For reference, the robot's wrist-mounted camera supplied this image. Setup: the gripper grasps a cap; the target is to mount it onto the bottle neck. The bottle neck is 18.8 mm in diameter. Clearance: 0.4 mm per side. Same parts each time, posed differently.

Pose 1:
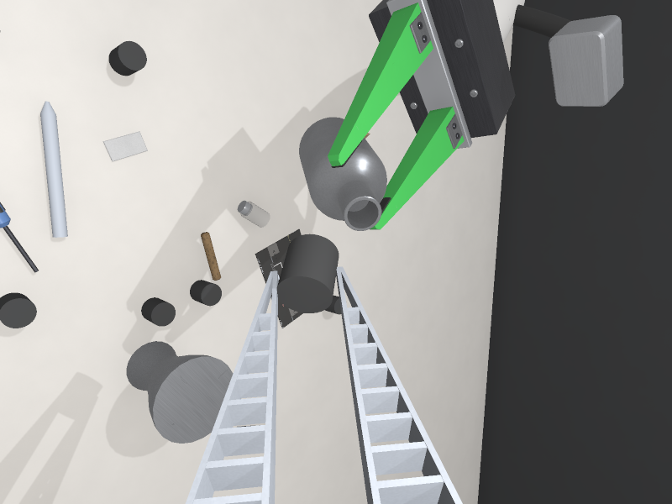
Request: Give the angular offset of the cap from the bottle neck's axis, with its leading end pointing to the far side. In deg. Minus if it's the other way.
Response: -7

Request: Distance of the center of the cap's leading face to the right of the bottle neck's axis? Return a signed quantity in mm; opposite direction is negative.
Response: -27

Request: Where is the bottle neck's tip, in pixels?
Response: (363, 214)

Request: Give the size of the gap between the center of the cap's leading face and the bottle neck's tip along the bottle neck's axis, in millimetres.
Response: 22 mm

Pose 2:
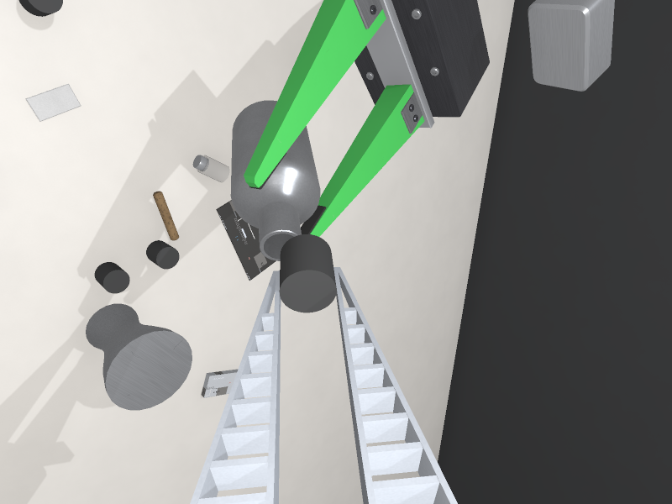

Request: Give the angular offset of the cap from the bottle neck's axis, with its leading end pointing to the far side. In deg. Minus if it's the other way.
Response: 9

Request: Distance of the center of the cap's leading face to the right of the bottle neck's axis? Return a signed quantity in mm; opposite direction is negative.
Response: 10

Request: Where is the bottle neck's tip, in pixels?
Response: (281, 246)

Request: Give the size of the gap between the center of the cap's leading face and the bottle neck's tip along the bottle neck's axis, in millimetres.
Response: 3 mm

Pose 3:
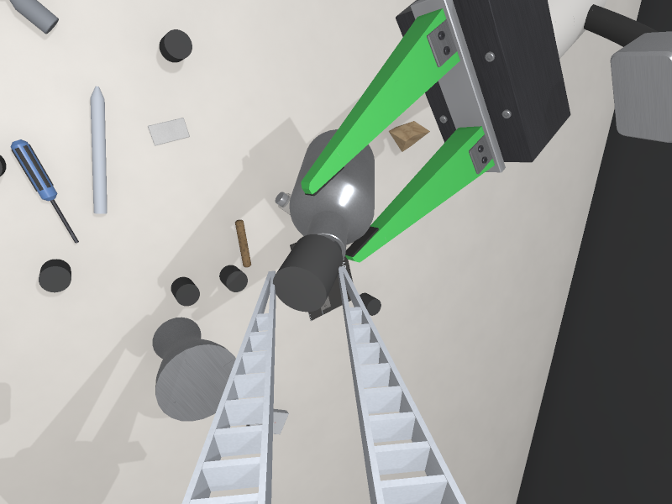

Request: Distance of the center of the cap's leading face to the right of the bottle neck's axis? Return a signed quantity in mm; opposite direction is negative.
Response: -2

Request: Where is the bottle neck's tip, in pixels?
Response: (324, 251)

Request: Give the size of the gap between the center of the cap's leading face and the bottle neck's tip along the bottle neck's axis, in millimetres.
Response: 3 mm

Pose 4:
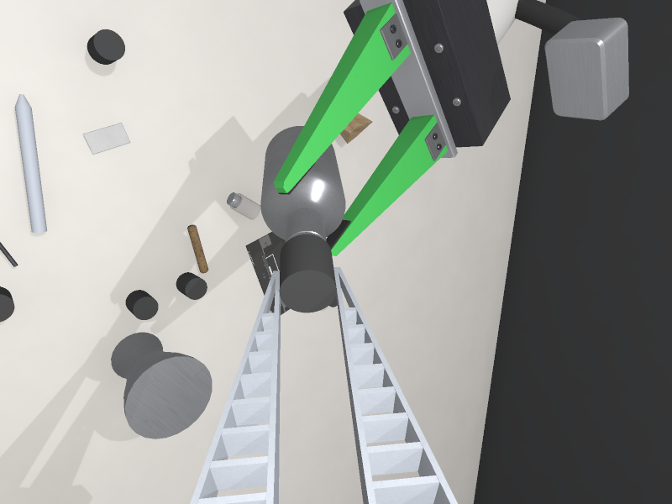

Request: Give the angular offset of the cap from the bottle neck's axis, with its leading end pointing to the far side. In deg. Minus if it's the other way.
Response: 0

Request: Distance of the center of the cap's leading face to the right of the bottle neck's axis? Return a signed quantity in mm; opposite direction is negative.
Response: 0

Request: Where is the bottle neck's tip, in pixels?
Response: (306, 248)

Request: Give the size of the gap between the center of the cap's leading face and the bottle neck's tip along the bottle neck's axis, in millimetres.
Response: 5 mm

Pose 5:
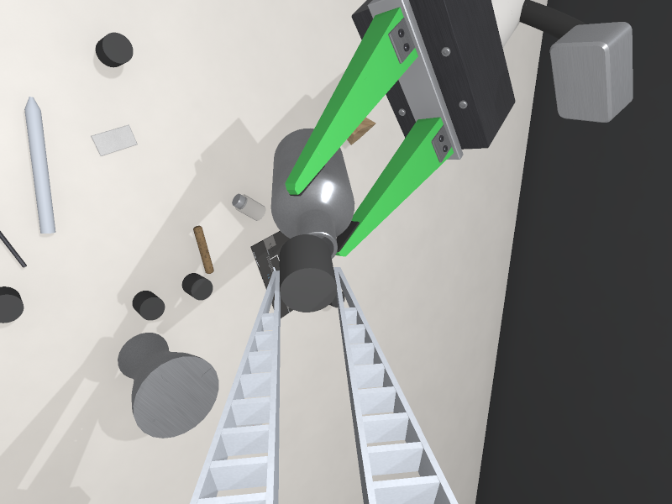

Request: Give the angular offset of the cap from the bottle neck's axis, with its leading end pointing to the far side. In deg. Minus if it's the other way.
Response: 2

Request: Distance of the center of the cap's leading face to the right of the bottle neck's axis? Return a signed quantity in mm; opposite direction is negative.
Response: -6

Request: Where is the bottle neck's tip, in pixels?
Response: (317, 249)

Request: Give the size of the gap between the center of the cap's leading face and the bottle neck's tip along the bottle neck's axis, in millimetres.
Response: 7 mm

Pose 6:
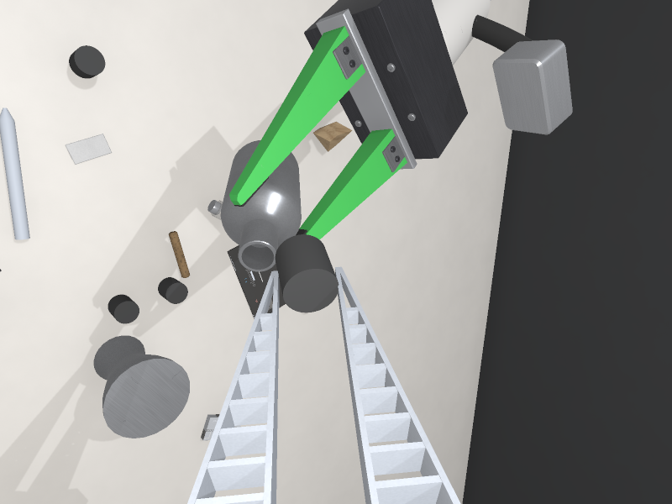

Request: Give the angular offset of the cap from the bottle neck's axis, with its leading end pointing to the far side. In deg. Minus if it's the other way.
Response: 1

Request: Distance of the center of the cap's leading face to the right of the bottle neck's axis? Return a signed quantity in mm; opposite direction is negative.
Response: 19

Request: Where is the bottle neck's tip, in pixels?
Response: (257, 257)

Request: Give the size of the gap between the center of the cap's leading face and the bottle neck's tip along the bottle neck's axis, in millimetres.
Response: 16 mm

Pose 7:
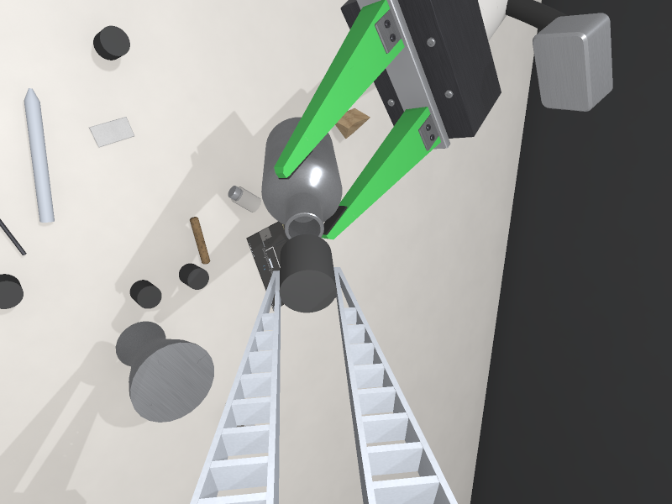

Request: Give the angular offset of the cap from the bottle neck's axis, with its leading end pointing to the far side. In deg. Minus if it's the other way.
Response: 0

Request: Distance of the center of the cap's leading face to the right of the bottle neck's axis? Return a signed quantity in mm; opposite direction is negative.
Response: 0

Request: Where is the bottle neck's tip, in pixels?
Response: (304, 229)

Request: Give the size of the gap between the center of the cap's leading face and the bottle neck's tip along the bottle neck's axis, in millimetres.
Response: 20 mm

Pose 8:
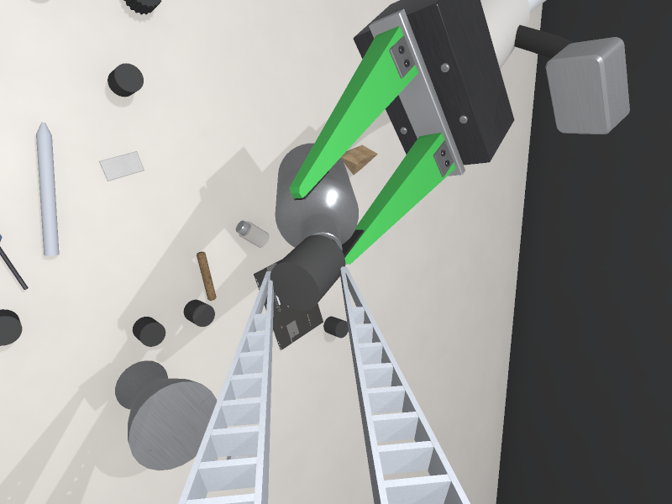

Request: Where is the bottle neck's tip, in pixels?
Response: (321, 251)

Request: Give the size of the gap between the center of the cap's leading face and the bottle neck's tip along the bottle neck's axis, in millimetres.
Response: 6 mm
